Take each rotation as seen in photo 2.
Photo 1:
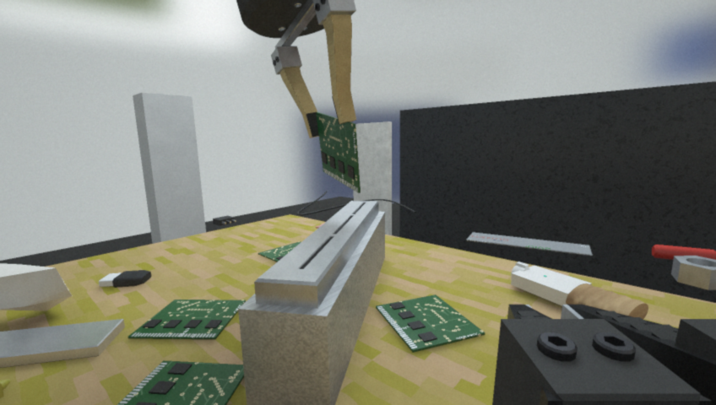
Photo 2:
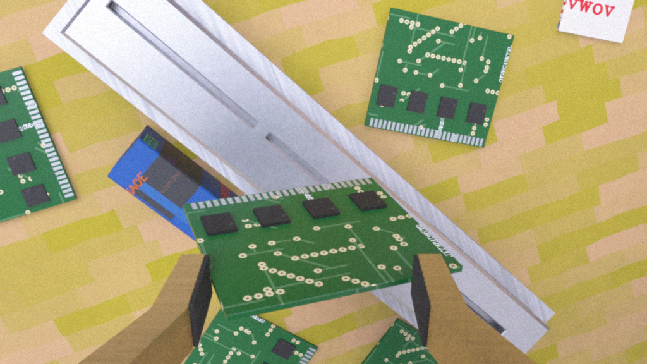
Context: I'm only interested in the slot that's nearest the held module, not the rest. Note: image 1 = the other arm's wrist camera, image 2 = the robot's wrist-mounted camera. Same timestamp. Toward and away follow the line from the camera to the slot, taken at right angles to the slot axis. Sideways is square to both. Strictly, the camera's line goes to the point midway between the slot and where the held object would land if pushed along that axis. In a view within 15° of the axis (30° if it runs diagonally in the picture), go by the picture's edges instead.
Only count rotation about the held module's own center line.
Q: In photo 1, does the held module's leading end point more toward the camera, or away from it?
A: away
